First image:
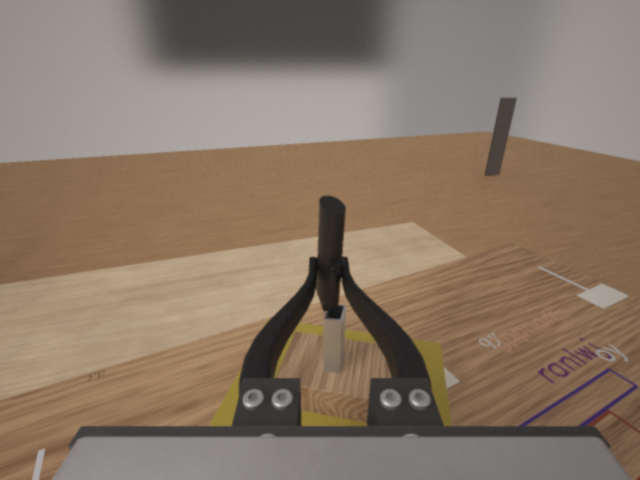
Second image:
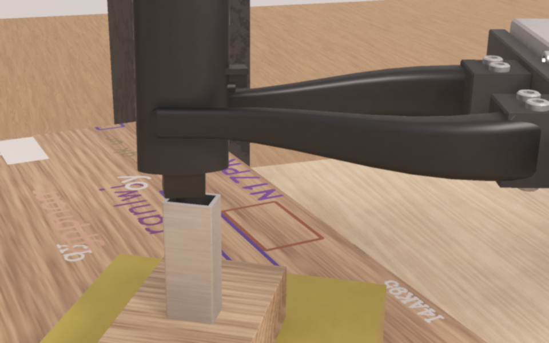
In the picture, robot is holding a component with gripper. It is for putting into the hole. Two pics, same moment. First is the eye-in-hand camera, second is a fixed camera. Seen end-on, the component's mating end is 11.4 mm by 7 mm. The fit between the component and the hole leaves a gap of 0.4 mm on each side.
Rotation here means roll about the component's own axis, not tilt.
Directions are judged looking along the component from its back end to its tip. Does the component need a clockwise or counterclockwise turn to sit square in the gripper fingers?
Clockwise
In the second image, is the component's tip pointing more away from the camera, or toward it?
Away
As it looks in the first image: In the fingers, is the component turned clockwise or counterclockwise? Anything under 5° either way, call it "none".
Counterclockwise
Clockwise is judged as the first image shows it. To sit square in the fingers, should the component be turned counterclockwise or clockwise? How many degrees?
Clockwise, 12°
